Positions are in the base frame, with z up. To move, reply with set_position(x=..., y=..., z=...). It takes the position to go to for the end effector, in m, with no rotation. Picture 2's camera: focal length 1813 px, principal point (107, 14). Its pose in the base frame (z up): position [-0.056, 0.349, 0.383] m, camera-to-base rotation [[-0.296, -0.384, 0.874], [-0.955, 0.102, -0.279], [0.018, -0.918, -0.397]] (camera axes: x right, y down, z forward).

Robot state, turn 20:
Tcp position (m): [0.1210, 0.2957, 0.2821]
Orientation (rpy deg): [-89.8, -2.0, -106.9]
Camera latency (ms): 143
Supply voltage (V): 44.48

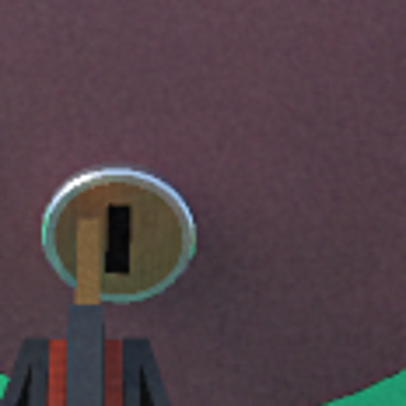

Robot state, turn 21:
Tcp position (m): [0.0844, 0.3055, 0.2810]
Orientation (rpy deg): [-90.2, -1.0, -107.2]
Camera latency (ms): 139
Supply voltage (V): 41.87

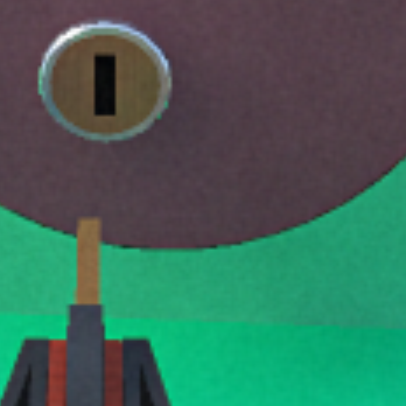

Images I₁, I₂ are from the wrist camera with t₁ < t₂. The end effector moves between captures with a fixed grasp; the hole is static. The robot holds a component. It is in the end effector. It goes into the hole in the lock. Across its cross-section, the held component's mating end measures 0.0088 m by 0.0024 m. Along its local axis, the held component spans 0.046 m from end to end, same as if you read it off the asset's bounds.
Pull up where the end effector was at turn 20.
[0.1210, 0.2957, 0.2821]
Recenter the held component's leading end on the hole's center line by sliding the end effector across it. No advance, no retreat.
set_position(x=0.0844, y=0.3055, z=0.2810)
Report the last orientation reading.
[-90.2, -1.0, -107.2]
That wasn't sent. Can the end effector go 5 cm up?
set_position(x=0.0844, y=0.3055, z=0.3310)
